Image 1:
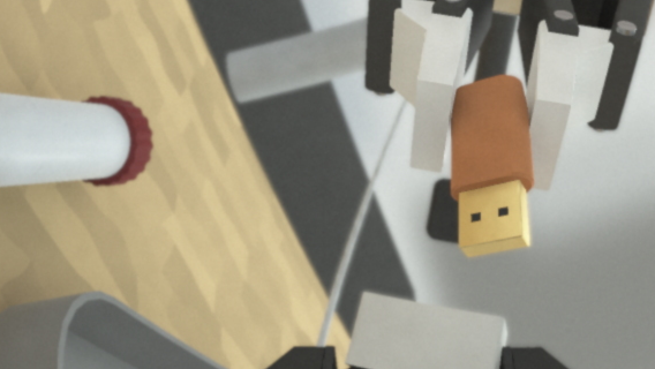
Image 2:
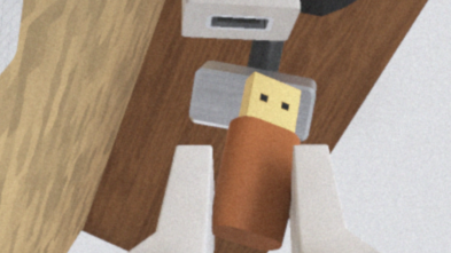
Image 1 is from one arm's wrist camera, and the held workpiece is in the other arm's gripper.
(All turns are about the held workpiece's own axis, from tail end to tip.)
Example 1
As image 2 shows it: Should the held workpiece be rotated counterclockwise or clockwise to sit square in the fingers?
counterclockwise
